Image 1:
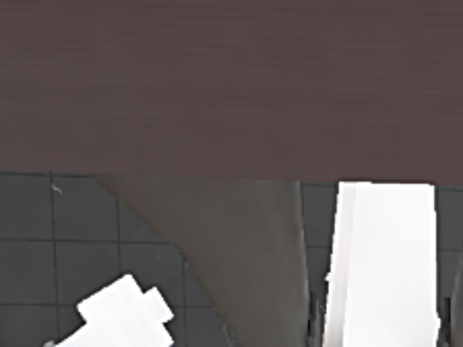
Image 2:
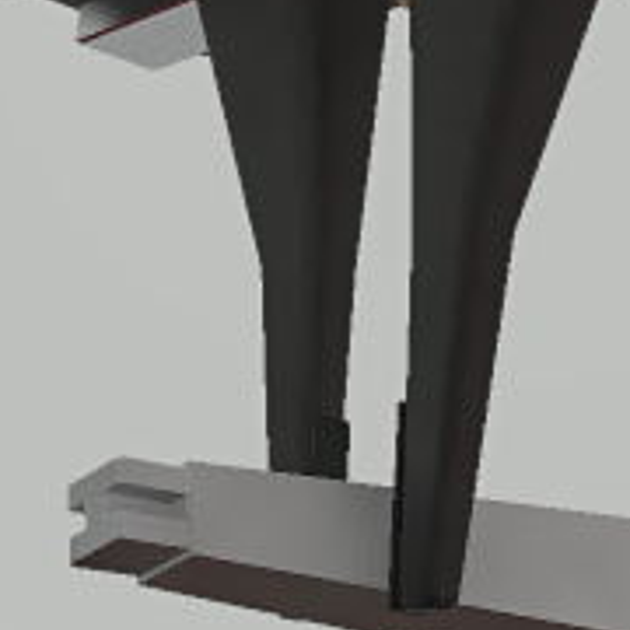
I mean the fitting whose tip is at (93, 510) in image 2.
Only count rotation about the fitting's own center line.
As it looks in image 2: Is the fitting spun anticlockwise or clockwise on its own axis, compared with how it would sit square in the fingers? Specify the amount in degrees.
Anticlockwise, 15°
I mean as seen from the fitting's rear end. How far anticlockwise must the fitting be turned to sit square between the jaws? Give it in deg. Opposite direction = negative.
15
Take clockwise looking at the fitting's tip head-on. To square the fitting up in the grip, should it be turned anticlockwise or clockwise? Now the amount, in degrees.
Clockwise, 15°
